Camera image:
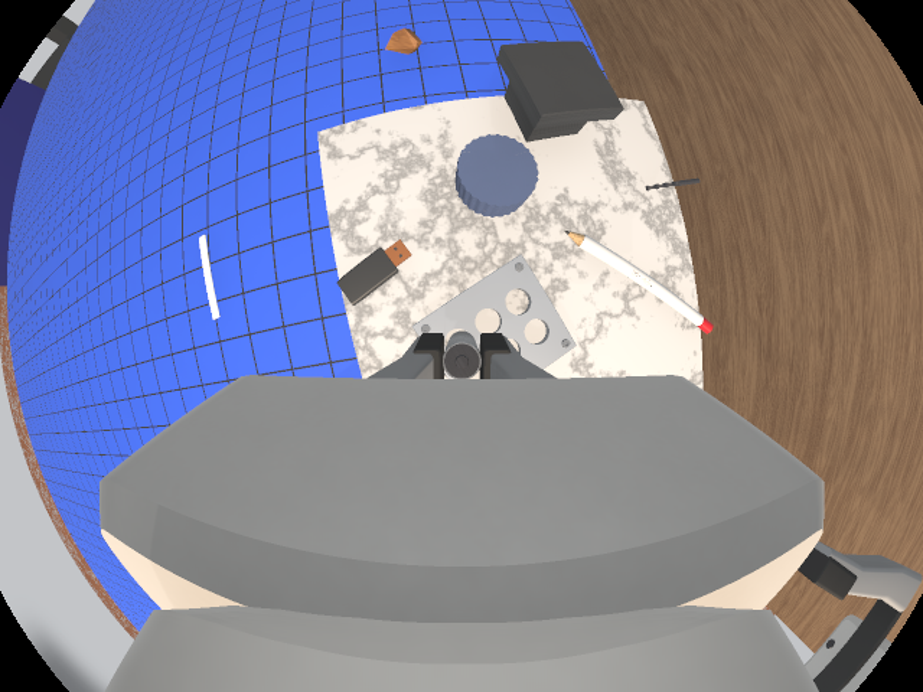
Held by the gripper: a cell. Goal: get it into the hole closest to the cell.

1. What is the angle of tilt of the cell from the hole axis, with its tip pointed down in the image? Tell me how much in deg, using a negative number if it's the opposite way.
0
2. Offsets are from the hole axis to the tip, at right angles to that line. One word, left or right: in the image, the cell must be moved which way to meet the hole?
left
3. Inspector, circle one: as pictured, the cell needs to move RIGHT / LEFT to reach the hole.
Left
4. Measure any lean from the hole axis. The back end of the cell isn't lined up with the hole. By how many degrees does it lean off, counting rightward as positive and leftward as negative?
-4°
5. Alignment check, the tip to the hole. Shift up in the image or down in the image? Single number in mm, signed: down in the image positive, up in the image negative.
0
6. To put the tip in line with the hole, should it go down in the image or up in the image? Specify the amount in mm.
0 mm
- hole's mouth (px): (458, 342)
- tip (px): (461, 344)
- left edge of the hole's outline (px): (444, 342)
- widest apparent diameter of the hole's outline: 27 px
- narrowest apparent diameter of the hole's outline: 27 px
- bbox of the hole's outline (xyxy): [444, 328, 471, 355]
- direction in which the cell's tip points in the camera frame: [0.00, -0.14, 0.99]
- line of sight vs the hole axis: 7 degrees
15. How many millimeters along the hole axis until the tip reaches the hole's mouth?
Can't tell exactly from nearly end-on: about 0 to 15 mm. A side view would help.
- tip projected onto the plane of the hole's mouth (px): (460, 341)
